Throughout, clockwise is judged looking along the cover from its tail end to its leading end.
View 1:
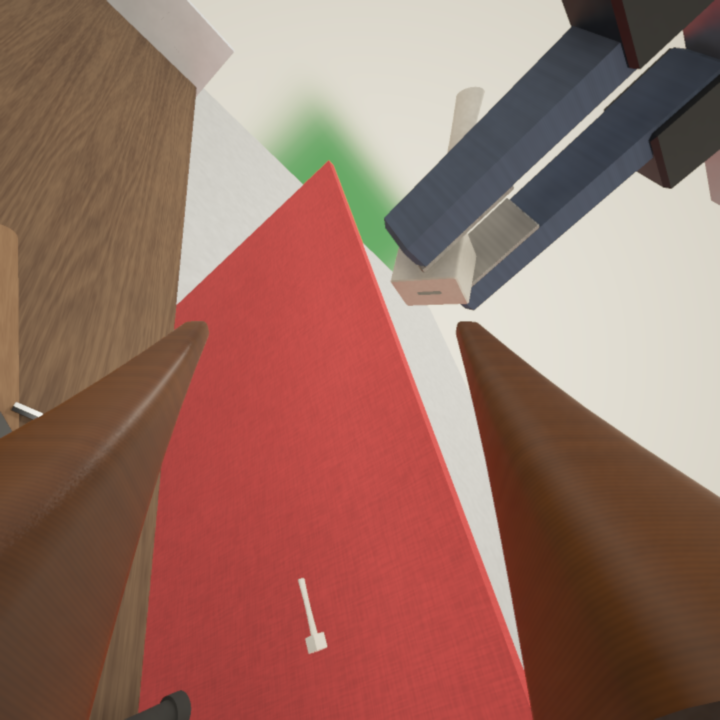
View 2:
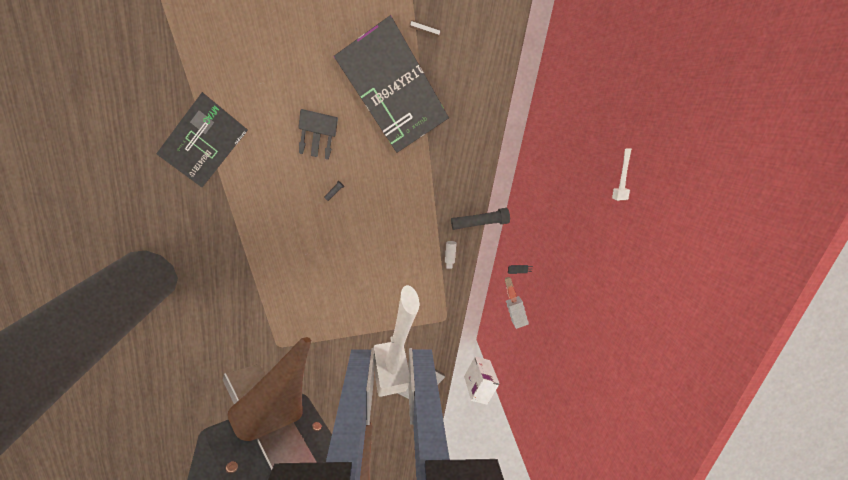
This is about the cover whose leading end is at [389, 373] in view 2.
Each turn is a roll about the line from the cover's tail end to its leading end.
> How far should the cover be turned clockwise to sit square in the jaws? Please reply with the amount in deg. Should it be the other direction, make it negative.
12

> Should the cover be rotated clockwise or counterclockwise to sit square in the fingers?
clockwise
